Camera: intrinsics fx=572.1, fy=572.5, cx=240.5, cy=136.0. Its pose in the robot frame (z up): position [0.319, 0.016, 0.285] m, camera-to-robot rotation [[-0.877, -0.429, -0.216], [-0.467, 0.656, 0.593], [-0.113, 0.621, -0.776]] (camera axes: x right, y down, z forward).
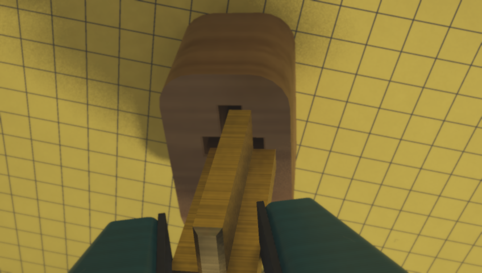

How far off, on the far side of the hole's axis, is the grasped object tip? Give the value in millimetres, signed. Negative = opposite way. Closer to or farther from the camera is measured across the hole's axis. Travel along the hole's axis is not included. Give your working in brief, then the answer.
Tip at x=242, y=137, hole at x=231, y=132
Gap along the axis ≈ 11.4 mm
Pushed straight in, it lands at x=248, y=104
Its miss has a component of 30.5 px nearer to the camera
Scale that way ≈ 3.62 px/mm
Offset = 30.5 / 3.62 = 8.4 mm
=> -8.4
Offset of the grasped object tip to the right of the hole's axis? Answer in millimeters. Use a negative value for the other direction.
2.4
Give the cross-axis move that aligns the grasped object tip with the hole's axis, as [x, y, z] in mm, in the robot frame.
[-0.5, 8.7, 0.0]
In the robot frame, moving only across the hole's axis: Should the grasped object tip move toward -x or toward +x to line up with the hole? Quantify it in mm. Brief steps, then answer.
Move to the right ≈ -2.4 mm, along [-0.94, -0.33, 0.00]
Move further from the camera ≈ 8.4 mm, along [-0.33, 0.94, 0.00]
x: -2.4 × -0.94 + 8.4 × -0.33 = -0.5 mm
=> 0.5 mm -x
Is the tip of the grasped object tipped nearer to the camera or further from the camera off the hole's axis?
Further
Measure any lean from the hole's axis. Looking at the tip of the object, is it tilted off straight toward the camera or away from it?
Away
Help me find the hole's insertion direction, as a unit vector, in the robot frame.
[0.00, 0.00, -1.00]
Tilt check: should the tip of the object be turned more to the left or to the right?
left
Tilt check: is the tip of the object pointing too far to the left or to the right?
right
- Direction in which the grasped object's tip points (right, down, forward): [0.13, -0.52, 0.85]
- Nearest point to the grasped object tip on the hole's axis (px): x=225, y=165
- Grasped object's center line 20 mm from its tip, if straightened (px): x=229, y=209
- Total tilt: 7°
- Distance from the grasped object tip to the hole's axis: 8.8 mm
